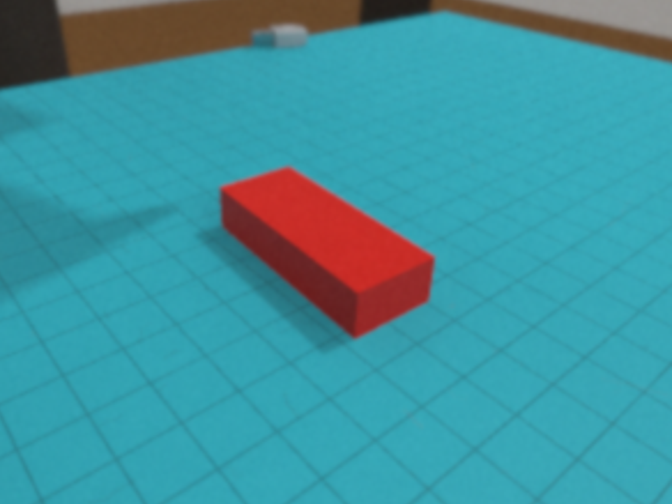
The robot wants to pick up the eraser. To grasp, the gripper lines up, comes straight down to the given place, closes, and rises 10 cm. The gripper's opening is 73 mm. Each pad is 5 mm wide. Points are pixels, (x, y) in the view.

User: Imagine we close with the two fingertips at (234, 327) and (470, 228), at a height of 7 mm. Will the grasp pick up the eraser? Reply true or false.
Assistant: true
